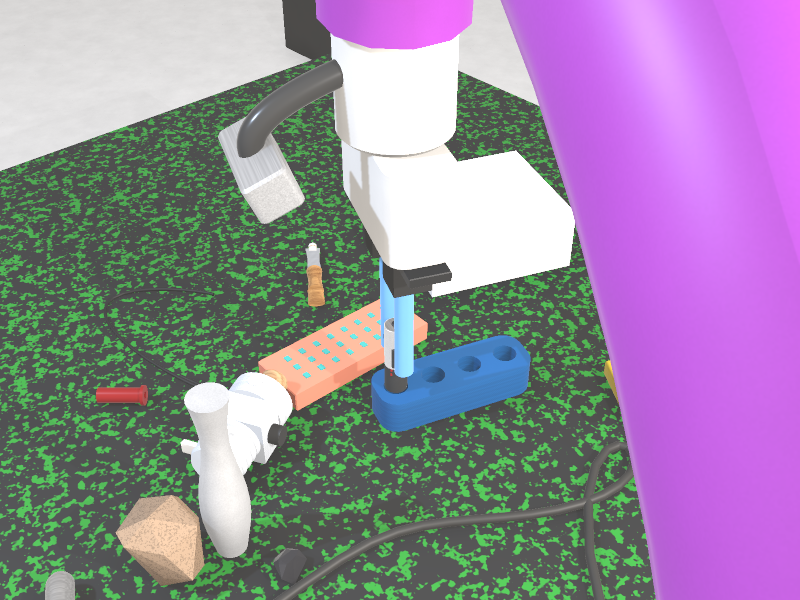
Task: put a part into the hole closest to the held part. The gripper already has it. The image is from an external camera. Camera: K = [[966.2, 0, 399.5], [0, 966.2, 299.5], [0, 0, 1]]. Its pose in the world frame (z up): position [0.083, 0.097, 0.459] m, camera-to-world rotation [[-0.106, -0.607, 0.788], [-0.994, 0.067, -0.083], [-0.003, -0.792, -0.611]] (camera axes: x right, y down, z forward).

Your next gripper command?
It's lined up and straight, so guide it straight in.
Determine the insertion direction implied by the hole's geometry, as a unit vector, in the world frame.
[0.00, 0.00, -1.00]
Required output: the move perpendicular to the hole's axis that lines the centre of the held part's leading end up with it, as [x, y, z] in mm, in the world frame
[0.2, 0.0, 0.0]
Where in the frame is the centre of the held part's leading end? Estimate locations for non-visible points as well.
[396, 385]
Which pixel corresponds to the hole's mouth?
[395, 385]
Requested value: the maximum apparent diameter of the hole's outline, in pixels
24 px
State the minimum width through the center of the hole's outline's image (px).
17 px
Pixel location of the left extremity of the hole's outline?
[383, 385]
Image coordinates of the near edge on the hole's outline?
[395, 394]
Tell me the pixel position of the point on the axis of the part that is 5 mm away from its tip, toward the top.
[395, 379]
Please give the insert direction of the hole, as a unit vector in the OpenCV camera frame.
[0.00, 0.79, 0.61]
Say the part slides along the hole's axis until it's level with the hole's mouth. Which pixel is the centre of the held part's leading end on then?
[396, 385]
